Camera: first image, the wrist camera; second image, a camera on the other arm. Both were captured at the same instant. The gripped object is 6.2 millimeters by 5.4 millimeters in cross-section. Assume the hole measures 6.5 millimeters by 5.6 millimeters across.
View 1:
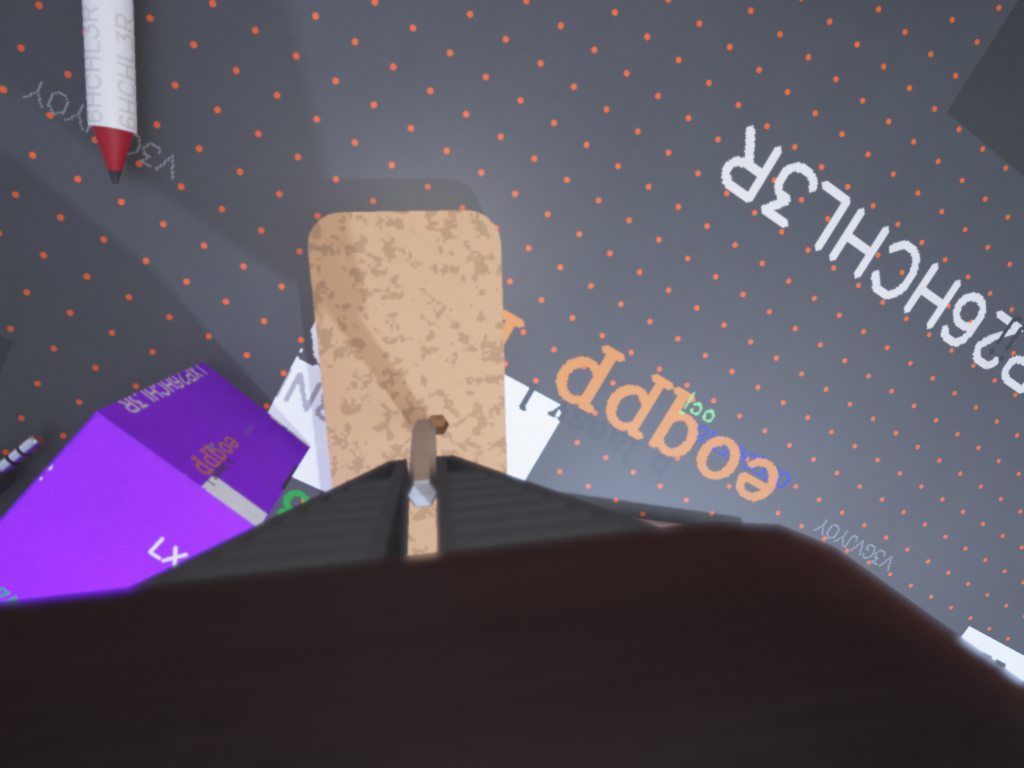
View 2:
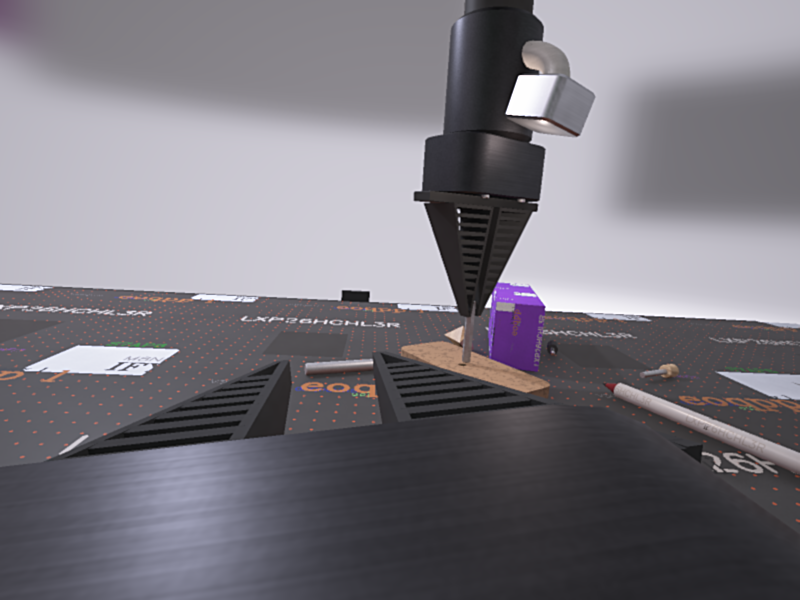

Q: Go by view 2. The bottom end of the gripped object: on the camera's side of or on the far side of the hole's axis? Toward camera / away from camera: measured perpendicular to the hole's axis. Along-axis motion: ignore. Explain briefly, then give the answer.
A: View 2: tip at (465, 361), hole at (462, 364)
View 1: tip at (424, 428), hole at (437, 424)
Let g be the gap along the axis, d the offset away from view 2's camera, and s the offset to the right in view 2
s ≈ 2.4 mm
In view 2 it looks 2.4 mm out along the axis: 0.95 g + 0.31 d = 2.4
In view 1 it looks -3.6 mm across the axis (right is positive): -0.7 d - 0.71 s = -3.6
Solving: g = 1.6 mm, d = 2.7 mm
So: Far side
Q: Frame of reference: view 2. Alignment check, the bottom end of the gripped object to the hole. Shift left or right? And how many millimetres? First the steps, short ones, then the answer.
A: Tip at (465, 361), hole at (462, 364)
Gap along the axis ≈ 1.6 mm
Pushed straight in, it lands at (465, 363)
Its miss has a component of 3.4 px right
Scale that way ≈ 1.43 px/mm
Offset = 3.4 / 1.43 = 2.4 mm
So: Left, 2.4 mm
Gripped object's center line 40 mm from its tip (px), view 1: (422, 486)
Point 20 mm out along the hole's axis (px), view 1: (438, 448)
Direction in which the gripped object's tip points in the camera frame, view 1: [-0.14, -0.21, 0.97]
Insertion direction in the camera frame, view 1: [-0.14, -0.21, 0.97]
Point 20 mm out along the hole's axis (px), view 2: (464, 337)
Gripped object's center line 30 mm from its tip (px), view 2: (469, 320)
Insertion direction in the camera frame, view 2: [-0.06, 0.98, 0.18]
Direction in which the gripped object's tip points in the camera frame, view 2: [-0.06, 0.98, 0.18]
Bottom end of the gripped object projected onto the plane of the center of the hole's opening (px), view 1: (424, 426)
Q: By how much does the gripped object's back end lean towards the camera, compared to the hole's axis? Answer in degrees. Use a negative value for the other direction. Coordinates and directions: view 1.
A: 0
